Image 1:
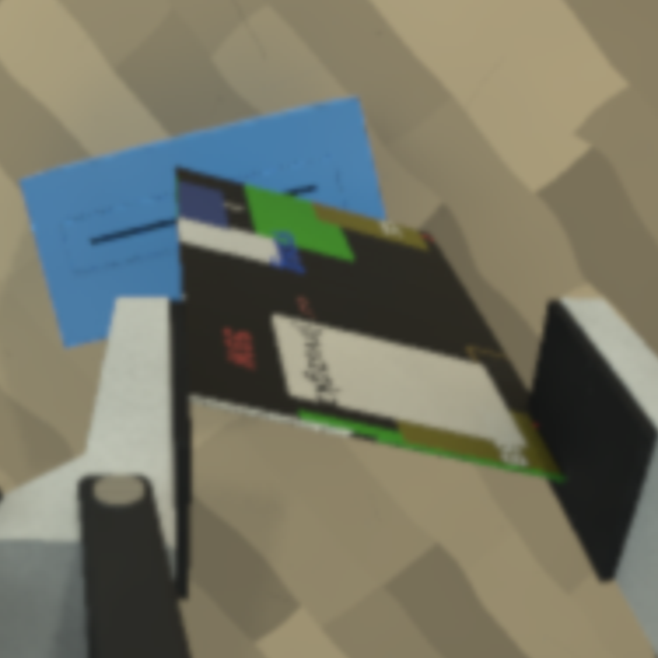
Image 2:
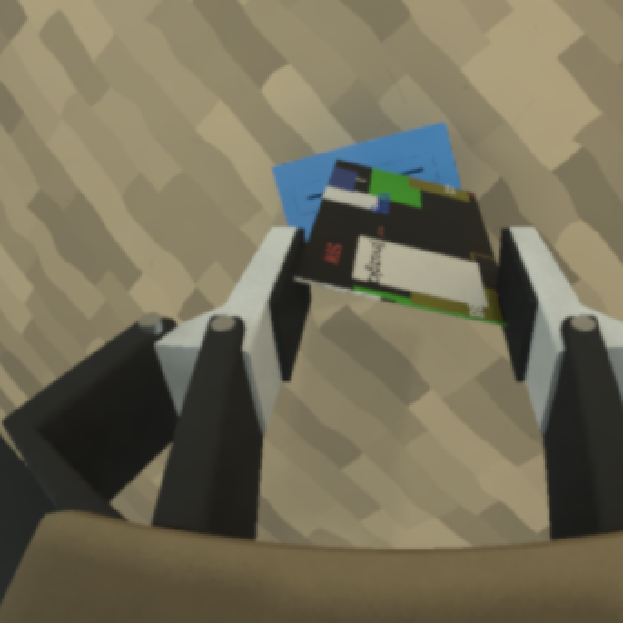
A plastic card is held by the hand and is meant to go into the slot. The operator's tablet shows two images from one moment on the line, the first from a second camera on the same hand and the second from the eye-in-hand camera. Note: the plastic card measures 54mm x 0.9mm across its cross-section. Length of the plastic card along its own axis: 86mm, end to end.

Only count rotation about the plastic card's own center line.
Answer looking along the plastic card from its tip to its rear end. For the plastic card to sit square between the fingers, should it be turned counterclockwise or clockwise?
Clockwise
